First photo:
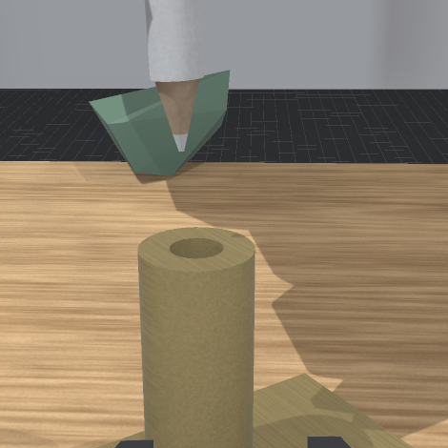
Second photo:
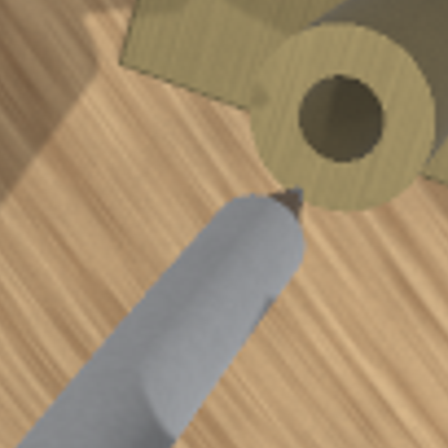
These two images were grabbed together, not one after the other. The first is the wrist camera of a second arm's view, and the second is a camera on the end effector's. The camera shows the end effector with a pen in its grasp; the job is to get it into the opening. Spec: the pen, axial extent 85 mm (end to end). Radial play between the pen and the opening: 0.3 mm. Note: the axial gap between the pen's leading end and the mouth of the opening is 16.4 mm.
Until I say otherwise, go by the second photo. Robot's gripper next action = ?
Tilt the pen's rear end 4° up in the image, pivoting on its leading end. Shift the pen 2.7 mm up in the image. Then guide it straight in.

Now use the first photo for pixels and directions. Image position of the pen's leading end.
(181, 151)

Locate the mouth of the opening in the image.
(196, 248)

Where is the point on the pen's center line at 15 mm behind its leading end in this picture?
(175, 57)

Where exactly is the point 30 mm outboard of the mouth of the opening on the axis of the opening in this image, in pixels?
(194, 69)

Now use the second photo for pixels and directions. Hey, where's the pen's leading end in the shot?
(298, 191)

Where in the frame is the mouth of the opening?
(341, 119)

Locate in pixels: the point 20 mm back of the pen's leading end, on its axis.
(226, 279)

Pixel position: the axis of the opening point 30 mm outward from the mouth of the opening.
(249, 207)

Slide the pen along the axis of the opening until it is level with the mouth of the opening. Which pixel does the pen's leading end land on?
(343, 144)

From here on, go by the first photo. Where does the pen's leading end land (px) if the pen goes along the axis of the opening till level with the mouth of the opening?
(183, 244)

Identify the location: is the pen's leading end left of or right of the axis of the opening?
Left
